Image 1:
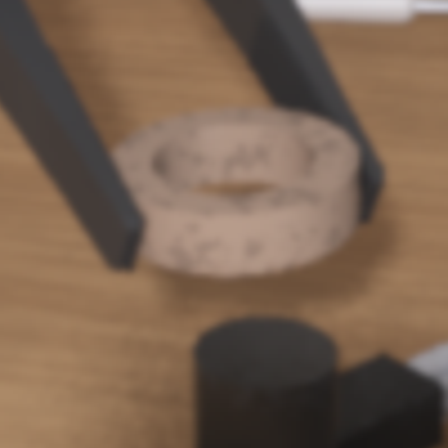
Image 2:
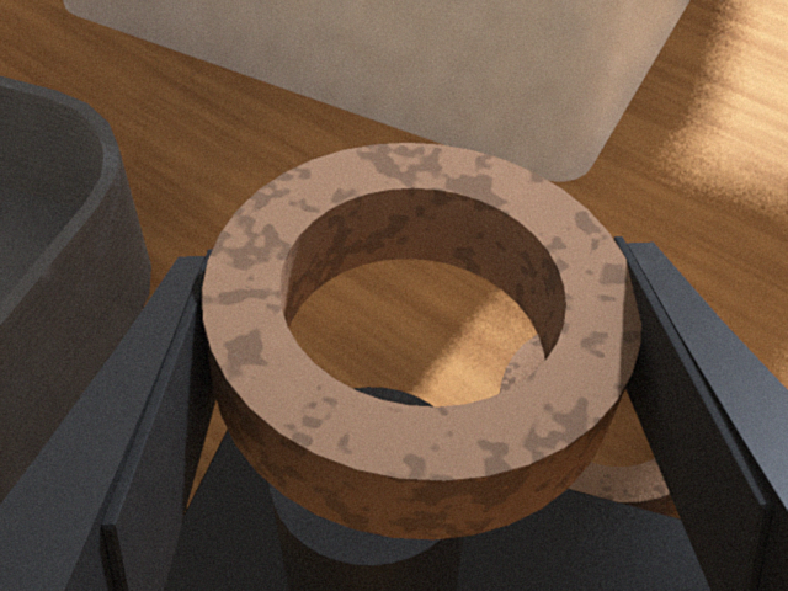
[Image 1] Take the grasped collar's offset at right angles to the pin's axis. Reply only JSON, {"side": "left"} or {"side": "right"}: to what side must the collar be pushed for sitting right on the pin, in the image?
{"side": "right"}
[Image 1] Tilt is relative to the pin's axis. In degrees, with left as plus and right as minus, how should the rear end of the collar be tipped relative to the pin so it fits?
-3°
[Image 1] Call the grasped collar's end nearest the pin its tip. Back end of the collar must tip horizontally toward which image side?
Right
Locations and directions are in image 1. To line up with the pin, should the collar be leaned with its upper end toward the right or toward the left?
Its upper end should be leaned toward the right.
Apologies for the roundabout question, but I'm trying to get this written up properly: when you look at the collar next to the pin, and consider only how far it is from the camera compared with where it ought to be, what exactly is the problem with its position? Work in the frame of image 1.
It's too close to the camera
